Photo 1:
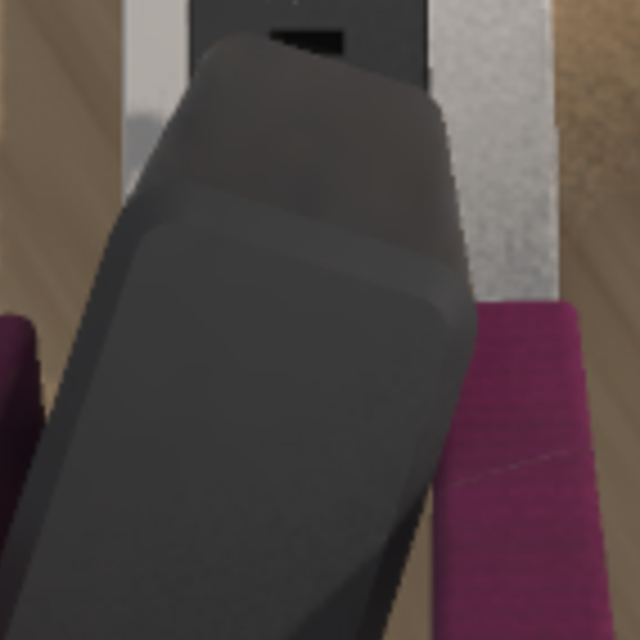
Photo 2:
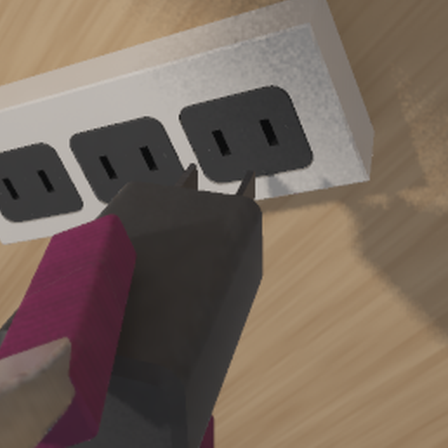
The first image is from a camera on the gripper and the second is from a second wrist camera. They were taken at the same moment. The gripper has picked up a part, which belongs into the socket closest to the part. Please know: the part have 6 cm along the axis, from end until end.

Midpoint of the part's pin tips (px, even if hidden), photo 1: (290, 168)
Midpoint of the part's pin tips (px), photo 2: (223, 179)
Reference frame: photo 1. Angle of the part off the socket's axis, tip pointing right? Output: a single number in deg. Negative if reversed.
-6
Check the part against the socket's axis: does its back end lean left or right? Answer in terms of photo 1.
Right
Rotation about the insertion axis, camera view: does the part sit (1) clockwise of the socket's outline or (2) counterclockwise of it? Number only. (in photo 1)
1
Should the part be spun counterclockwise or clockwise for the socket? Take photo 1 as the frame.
Counterclockwise
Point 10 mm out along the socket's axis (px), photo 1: (291, 136)
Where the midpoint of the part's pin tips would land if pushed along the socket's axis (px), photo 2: (244, 132)
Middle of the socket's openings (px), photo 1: (307, 110)
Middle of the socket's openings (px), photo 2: (244, 137)
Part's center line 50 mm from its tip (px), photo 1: (241, 421)
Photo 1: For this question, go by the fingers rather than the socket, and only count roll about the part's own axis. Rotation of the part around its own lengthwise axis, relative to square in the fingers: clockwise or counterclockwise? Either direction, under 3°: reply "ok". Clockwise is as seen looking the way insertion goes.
Clockwise
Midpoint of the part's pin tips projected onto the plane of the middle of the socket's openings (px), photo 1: (323, 115)
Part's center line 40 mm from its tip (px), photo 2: (146, 308)
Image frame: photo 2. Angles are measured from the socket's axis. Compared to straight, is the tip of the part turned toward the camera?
No
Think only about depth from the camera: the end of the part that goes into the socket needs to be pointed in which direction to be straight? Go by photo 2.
Toward the camera
